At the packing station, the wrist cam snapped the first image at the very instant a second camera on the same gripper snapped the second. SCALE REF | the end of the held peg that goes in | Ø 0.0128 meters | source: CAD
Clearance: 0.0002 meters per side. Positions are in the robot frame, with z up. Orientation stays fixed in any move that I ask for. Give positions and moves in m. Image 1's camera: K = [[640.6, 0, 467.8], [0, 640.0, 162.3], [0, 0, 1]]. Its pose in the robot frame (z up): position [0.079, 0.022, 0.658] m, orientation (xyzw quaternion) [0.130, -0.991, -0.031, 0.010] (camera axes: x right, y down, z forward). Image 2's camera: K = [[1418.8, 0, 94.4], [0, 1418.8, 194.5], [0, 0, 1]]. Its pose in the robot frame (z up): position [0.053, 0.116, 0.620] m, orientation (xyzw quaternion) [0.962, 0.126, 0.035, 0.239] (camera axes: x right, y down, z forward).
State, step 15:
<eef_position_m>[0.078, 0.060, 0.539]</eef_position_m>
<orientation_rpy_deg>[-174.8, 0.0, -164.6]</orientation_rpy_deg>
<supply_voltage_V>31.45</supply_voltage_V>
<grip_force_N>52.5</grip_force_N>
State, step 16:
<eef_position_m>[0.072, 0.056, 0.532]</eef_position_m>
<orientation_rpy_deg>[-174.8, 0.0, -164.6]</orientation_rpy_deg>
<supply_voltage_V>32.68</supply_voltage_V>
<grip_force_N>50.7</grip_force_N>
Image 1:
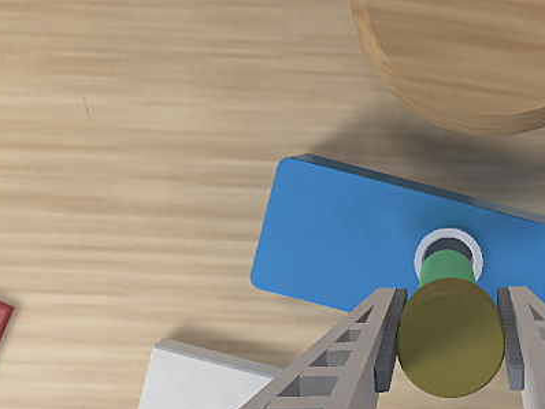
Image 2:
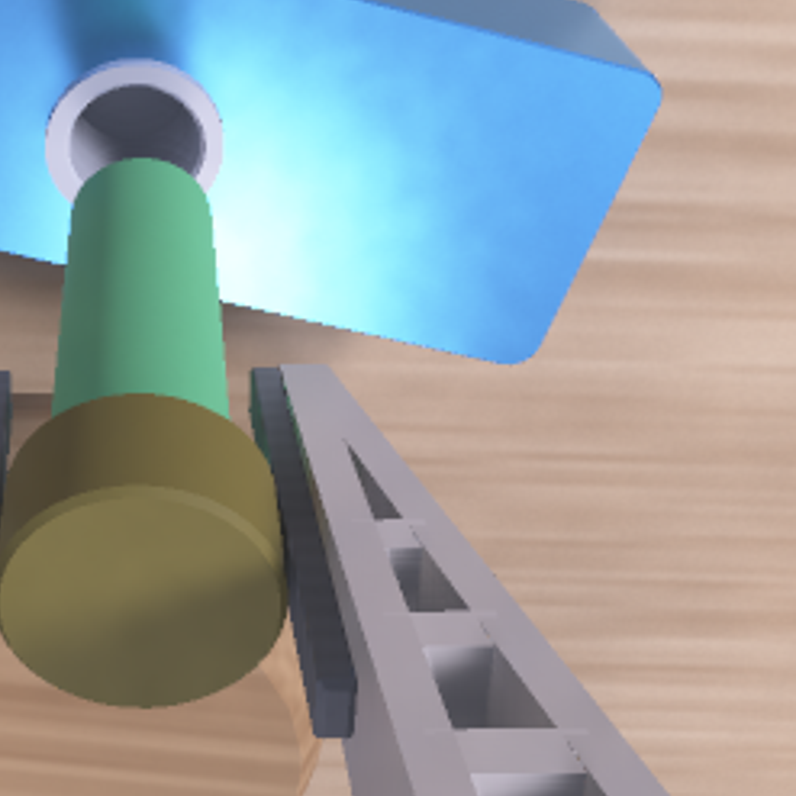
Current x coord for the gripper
0.072

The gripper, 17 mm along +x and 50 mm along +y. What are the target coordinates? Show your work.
Now at [0.072, 0.056, 0.532]
Move by [0.017, 0.050, 0.000]
x: 0.072 + 0.017 = 0.089
y: 0.056 + 0.050 = 0.106
z: 0.532 + 0.000 = 0.532
So: [0.089, 0.106, 0.532]

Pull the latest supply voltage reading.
32.68 V

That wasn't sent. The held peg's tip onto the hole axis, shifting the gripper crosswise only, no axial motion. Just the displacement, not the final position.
[0.000, 0.000, 0.000]
